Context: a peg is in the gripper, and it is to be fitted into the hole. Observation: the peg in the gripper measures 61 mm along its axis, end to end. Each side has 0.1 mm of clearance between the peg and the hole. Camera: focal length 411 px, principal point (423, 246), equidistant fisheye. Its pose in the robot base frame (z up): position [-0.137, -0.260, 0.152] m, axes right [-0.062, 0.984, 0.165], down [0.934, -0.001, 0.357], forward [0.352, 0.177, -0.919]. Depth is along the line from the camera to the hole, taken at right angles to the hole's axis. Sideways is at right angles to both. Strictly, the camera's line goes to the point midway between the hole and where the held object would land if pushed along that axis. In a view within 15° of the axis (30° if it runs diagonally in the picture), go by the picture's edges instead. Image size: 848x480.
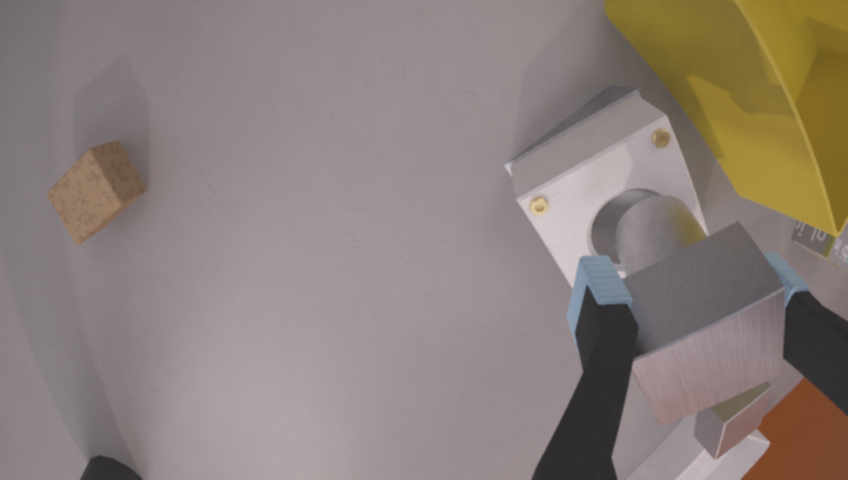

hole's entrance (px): (632, 232)
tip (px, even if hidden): (652, 229)
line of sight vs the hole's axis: 36.9 degrees
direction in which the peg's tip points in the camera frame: [0.11, -0.61, 0.78]
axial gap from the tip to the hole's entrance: 0.32 cm
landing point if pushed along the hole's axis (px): (649, 225)
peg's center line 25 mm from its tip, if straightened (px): (678, 271)

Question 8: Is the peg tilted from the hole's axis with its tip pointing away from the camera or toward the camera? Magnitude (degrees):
3.4 degrees toward

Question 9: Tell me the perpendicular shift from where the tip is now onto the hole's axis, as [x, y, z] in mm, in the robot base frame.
[3.6, -5.7, -2.4]

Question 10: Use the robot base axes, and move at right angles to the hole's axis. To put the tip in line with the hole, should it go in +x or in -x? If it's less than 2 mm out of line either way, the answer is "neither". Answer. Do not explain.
+x

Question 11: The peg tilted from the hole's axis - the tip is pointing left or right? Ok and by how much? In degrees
3.2 degrees right

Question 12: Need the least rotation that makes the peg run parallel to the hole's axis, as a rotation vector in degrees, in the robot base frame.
[0, -5, -1]

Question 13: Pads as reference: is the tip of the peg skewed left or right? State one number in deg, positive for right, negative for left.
3.9
